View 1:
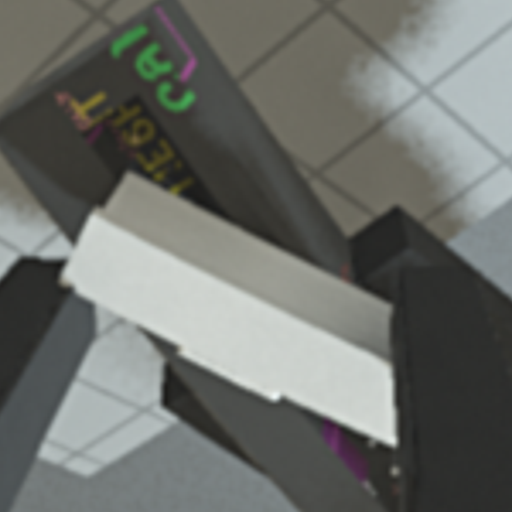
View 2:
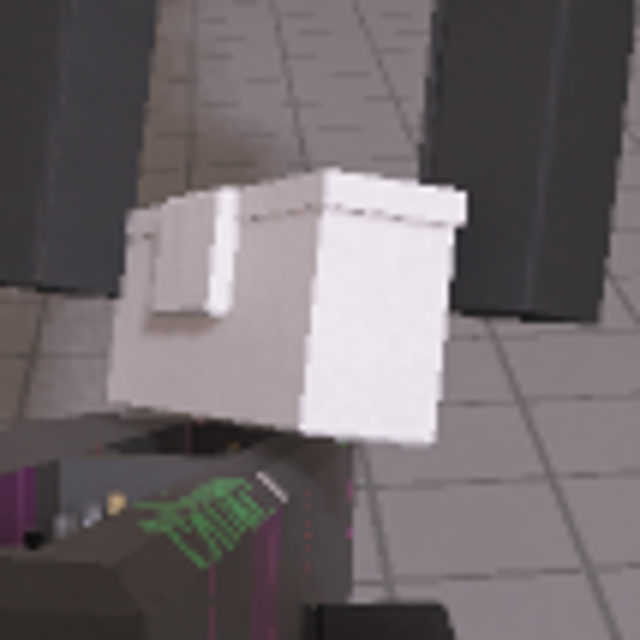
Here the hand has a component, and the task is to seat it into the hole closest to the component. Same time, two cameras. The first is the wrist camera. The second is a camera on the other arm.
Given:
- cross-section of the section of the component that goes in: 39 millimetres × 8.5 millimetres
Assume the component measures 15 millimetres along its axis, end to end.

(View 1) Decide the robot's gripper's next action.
Tilt the component's back end 5° farther from the camera, pivoting on its leading end. Twist it 28° clockwise, as seen from its back end. Shift the component 7 mm left and 1 mm closer to the camera. Then guide it straight in.

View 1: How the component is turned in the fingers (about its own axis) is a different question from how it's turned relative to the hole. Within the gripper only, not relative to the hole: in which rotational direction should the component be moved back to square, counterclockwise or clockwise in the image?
Counterclockwise

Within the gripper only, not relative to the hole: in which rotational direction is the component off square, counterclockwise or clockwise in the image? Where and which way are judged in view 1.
Clockwise
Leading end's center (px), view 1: [262, 277]
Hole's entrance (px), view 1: [207, 245]
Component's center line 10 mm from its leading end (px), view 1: [254, 316]
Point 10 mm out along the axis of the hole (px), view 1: [192, 288]
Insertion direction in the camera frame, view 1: [0.04, -0.31, 0.95]
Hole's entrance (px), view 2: [205, 436]
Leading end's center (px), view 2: [246, 423]
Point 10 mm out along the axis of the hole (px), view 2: [210, 296]
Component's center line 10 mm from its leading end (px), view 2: [261, 277]
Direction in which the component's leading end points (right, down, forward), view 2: [-0.10, 0.99, -0.11]
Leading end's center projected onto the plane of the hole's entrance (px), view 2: [245, 443]
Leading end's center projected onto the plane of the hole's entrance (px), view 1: [263, 271]
